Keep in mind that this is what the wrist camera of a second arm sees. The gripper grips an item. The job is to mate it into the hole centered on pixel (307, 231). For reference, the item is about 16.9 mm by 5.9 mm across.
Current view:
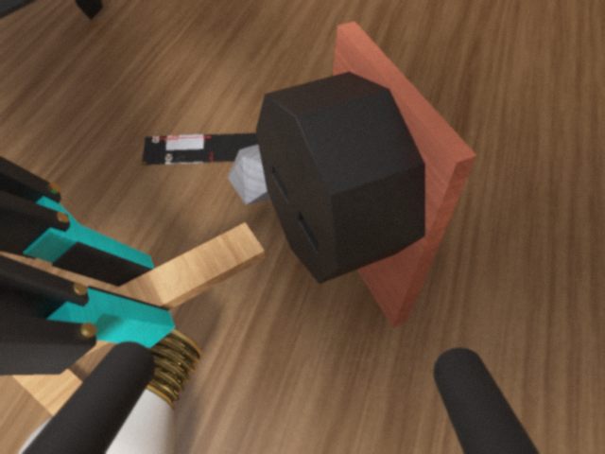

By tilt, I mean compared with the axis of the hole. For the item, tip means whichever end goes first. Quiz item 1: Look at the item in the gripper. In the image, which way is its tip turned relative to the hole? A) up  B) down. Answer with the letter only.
A
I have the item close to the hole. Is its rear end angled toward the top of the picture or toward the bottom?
Bottom
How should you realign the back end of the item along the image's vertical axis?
Tilt it up
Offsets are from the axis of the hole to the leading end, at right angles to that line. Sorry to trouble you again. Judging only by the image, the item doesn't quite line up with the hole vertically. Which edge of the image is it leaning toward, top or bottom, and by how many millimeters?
Top, 3.8 mm
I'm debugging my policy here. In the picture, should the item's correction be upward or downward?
Downward
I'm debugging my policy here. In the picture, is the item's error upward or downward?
Upward
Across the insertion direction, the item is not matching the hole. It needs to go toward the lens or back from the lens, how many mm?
Toward the lens, 18.1 mm.
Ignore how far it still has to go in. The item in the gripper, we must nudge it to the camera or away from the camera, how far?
To the camera, 18.1 mm.
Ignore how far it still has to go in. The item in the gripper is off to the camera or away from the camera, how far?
Away from the camera, 18.1 mm.
